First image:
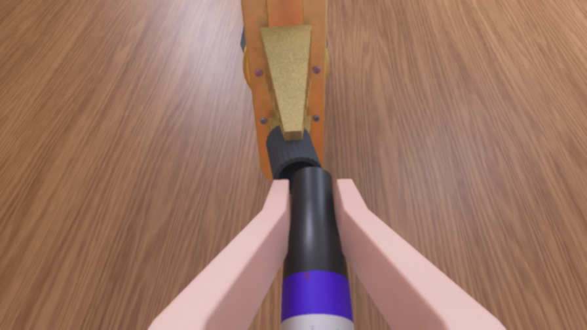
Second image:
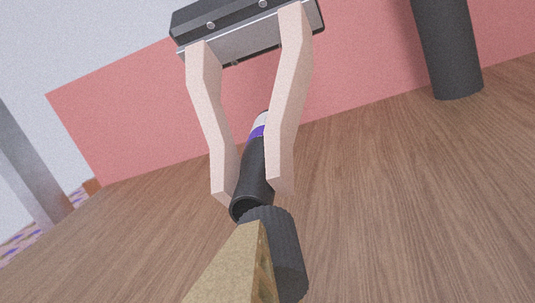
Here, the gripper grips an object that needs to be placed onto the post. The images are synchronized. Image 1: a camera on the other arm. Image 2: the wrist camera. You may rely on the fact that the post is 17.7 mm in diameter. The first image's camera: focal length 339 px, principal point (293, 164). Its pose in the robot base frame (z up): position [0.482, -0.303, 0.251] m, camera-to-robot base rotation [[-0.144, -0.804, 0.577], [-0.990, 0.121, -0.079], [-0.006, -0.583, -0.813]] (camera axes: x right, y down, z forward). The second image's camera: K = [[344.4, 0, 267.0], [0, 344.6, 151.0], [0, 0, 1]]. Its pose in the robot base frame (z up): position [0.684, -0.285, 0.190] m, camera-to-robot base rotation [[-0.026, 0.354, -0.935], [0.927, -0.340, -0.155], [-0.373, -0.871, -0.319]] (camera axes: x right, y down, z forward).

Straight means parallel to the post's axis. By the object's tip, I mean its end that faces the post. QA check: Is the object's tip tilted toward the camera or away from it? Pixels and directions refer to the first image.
The tip is tilted 8° toward the camera.
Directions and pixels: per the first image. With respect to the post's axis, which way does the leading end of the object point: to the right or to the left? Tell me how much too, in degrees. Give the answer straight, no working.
right, 11 degrees
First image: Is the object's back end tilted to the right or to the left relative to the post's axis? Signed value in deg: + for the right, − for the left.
-11
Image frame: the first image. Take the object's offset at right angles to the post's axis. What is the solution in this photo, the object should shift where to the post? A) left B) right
B
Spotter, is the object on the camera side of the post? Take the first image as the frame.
No
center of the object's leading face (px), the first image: (298, 176)
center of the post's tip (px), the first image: (311, 179)
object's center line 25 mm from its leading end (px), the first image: (289, 144)
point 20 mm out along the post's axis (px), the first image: (310, 147)
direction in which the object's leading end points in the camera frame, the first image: [0.18, 0.63, -0.75]
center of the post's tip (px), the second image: (249, 212)
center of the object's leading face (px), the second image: (265, 227)
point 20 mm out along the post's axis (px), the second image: (239, 248)
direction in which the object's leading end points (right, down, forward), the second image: [-0.11, -0.54, 0.84]
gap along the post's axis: 5.4 mm
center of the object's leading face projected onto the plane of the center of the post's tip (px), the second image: (267, 218)
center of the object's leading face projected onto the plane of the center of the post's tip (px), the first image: (298, 186)
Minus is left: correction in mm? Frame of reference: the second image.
-7.6 mm
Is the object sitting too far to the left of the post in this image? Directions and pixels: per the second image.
No
